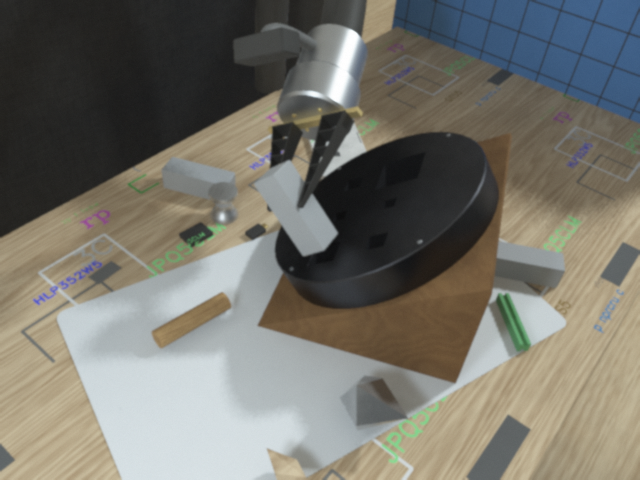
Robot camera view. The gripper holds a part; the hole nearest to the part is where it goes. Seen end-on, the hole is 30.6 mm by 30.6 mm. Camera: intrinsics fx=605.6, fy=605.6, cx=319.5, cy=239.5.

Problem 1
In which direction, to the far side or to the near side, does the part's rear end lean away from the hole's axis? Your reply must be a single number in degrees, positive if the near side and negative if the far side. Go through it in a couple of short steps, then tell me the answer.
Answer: If it were straight, the part would be seen about 61° from end-on
It's seen about 72° from end-on
Its rear end leans 72 - 61 = 11° to the far side, so its tip points to the near side
=> -11
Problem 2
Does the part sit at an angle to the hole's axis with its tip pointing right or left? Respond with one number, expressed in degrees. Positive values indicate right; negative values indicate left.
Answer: 1
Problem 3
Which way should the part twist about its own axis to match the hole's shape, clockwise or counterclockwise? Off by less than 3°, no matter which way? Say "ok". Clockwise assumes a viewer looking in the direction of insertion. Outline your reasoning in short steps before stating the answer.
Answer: Across its tip, its midline runs from (314, 253) to (327, 237)
Matched to the hole, that would run from (315, 252) to (325, 238)
So it's rolled about 9° clockwise
=> counterclockwise
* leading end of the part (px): (321, 245)
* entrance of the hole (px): (324, 252)
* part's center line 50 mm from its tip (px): (294, 206)
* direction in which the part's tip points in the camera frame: [0.53, 0.79, 0.30]
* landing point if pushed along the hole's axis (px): (324, 251)
